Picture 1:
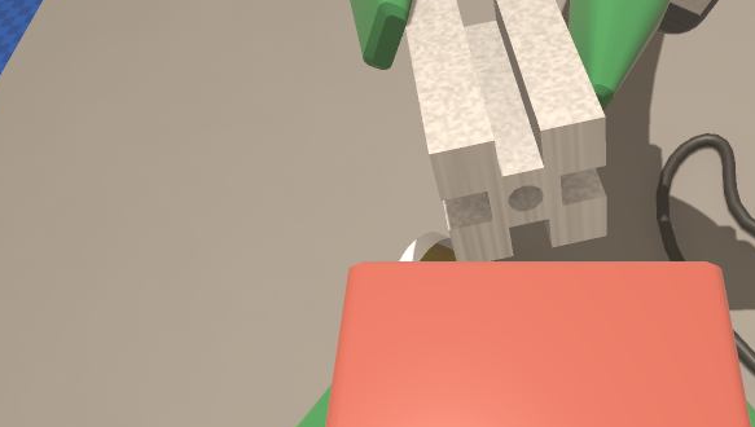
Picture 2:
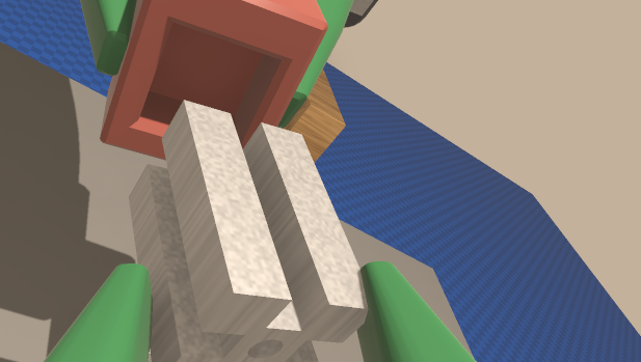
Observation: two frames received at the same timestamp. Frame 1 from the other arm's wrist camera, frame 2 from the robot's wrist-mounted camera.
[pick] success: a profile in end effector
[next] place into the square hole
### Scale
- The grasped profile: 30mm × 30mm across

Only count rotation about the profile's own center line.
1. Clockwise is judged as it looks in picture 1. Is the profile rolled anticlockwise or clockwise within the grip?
Anticlockwise
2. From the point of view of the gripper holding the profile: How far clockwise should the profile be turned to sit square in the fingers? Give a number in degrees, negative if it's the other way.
-30
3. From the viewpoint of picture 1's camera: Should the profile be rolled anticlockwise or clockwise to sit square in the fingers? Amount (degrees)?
Clockwise, 30 degrees
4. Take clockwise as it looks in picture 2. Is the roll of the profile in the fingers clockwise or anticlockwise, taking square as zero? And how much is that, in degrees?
Clockwise, 30 degrees
